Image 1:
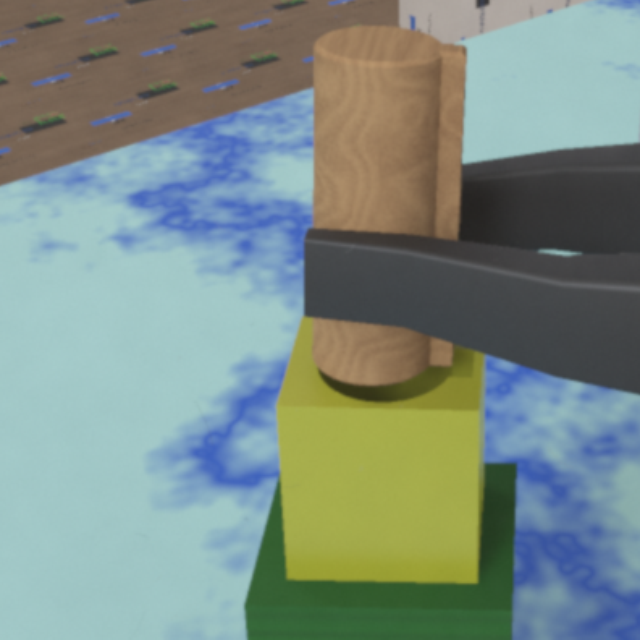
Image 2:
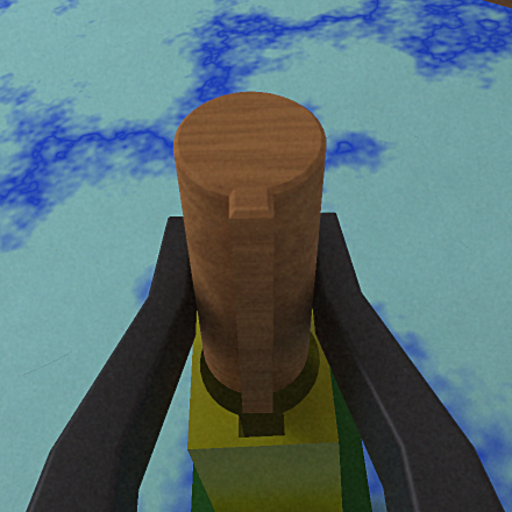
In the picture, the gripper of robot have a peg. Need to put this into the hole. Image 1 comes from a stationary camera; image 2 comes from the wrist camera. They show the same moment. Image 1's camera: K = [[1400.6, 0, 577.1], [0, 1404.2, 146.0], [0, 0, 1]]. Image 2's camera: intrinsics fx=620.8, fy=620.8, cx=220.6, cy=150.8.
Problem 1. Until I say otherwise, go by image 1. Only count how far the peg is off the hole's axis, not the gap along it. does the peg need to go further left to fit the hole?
no

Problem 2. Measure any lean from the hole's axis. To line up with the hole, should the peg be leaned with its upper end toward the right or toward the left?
Its upper end should be leaned toward the left.

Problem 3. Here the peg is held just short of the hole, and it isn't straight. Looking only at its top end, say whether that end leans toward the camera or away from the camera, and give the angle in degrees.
Away from the camera, 5°

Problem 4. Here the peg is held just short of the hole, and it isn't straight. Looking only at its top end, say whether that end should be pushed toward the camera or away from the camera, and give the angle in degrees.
Toward the camera, 5°
